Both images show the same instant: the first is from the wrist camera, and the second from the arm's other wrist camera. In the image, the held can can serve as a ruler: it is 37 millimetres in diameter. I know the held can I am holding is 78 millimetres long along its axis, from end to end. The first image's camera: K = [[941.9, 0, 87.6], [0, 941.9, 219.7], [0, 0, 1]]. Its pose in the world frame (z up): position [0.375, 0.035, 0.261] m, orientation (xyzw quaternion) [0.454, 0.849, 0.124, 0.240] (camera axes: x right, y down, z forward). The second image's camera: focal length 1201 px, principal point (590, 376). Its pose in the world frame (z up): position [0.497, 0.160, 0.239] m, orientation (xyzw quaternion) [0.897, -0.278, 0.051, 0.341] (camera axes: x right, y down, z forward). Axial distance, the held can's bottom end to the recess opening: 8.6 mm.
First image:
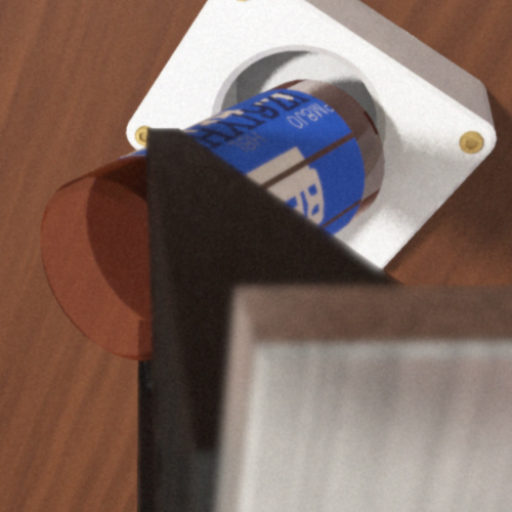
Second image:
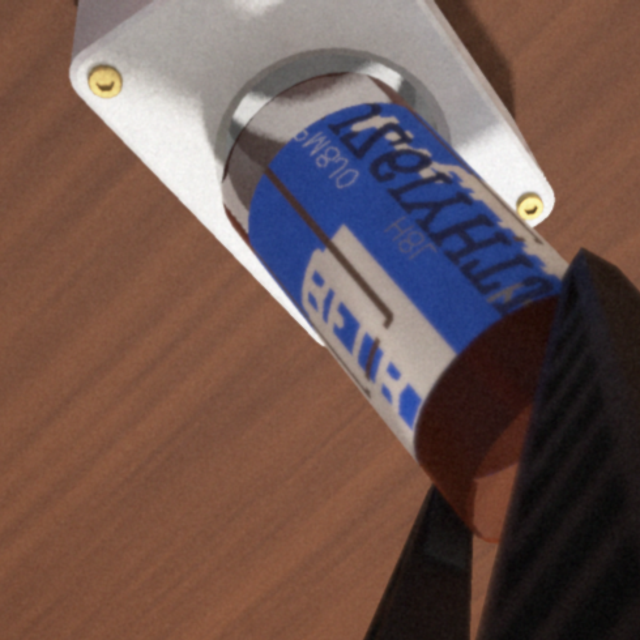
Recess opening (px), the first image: (295, 128)
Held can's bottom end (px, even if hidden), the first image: (316, 152)
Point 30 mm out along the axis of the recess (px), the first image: (281, 175)
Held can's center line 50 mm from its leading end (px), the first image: (194, 222)
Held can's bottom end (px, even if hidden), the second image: (315, 160)
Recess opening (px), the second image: (336, 160)
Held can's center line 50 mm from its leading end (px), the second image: (472, 337)
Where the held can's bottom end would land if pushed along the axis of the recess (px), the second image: (310, 138)
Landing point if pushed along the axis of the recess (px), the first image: (319, 139)
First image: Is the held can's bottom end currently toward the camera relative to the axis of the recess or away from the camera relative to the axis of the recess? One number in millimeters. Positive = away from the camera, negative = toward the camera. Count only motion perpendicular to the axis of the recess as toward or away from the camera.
1.2
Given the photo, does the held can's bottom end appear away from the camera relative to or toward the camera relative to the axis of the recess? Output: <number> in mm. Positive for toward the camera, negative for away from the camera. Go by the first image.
-1.2
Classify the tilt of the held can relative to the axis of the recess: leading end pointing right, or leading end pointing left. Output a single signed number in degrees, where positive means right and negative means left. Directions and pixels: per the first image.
24
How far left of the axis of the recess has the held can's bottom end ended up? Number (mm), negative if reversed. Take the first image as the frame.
-6.3
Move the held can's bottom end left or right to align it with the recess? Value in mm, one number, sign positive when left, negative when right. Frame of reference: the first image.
6.3
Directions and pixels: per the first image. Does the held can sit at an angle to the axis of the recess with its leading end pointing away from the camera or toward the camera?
Toward
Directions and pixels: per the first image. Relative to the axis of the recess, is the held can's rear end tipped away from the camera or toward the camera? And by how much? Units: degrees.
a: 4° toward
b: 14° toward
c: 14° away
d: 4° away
d
